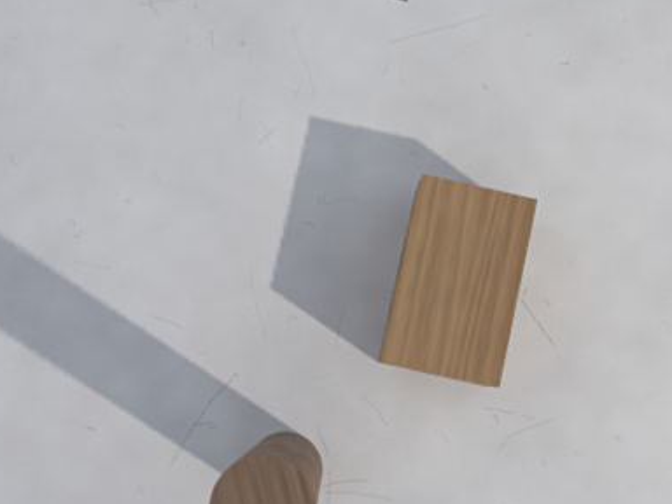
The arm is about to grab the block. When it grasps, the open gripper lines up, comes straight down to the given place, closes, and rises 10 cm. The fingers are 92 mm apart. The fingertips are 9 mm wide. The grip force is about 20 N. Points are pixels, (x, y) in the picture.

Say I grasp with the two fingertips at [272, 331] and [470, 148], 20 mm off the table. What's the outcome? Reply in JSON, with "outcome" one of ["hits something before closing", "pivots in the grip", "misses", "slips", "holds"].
{"outcome": "slips"}
